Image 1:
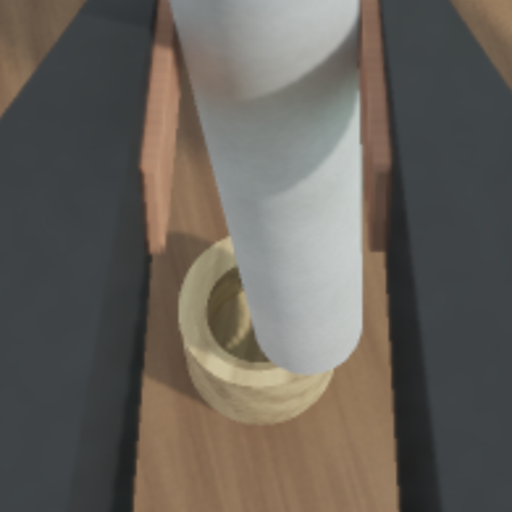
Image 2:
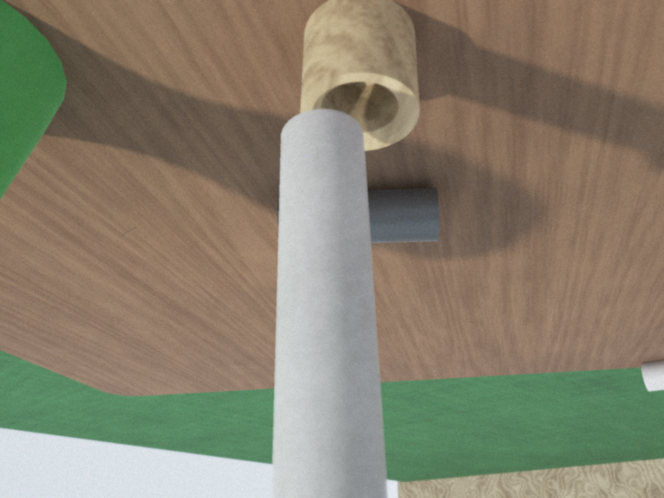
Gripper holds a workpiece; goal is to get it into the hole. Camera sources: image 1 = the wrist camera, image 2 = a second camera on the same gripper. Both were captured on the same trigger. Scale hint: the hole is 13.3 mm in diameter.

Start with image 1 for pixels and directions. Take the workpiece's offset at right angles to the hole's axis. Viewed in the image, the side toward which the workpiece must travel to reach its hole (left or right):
Left
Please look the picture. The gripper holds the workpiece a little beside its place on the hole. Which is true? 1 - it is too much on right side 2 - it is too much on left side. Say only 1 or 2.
1
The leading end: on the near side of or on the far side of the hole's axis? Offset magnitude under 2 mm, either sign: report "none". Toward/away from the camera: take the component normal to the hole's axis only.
Near side
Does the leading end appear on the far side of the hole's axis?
No
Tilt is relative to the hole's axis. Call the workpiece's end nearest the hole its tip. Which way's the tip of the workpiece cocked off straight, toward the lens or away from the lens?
Away
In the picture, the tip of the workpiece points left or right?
right
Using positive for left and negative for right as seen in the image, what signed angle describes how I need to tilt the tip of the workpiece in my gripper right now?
2°
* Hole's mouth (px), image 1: [258, 306]
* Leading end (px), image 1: [307, 320]
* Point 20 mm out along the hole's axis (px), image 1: [255, 250]
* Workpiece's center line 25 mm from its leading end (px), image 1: [300, 261]
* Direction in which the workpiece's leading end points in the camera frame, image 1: [0.02, 0.43, 0.90]
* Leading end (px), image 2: [322, 138]
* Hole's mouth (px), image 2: [359, 115]
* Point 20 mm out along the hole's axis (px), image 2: [360, 216]
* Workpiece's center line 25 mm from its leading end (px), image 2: [325, 278]
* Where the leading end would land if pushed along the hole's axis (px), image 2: [323, 97]
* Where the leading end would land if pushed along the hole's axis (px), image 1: [307, 341]
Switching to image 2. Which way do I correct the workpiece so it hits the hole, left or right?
right
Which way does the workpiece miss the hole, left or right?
left
